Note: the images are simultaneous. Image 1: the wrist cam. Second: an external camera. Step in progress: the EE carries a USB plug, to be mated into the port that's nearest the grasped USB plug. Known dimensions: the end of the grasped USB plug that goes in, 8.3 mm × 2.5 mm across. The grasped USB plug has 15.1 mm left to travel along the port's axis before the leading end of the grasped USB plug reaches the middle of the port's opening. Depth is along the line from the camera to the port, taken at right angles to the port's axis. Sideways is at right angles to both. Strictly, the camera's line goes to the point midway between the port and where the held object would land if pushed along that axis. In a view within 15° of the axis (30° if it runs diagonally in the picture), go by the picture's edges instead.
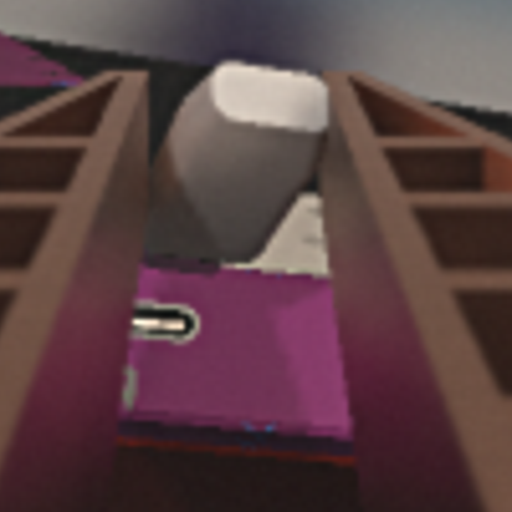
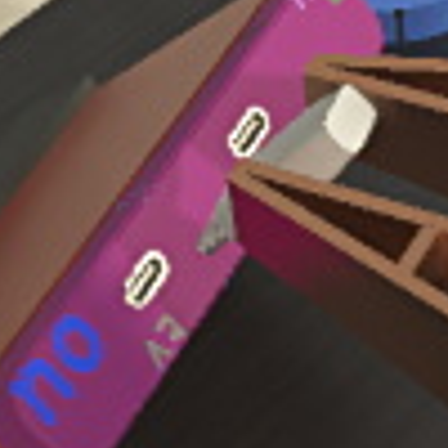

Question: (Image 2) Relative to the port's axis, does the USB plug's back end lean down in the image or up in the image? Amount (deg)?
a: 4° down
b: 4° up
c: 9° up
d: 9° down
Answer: c
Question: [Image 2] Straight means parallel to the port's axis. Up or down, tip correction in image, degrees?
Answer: Up 9°
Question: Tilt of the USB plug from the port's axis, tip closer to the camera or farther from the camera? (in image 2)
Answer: Closer
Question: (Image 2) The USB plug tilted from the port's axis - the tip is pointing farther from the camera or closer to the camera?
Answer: Closer
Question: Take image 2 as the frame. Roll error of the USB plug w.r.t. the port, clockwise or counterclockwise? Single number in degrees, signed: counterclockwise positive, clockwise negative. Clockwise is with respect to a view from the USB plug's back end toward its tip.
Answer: 2
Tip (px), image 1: [179, 261]
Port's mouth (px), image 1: [154, 321]
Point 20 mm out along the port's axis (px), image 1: [178, 252]
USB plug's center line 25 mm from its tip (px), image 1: [255, 126]
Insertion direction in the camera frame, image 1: [-0.16, 0.58, 0.80]
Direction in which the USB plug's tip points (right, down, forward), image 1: [-0.29, 0.65, 0.70]
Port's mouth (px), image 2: [145, 279]
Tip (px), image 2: [211, 235]
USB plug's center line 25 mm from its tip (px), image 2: [327, 137]
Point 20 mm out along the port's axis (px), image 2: [236, 231]
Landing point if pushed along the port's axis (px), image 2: [143, 271]
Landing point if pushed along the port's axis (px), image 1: [160, 313]
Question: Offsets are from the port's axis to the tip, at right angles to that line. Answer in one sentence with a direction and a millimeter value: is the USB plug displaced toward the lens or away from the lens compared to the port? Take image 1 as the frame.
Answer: It is displaced 1.1 mm away from the lens.
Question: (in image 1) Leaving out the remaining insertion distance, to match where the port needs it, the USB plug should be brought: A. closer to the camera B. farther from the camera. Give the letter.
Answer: A
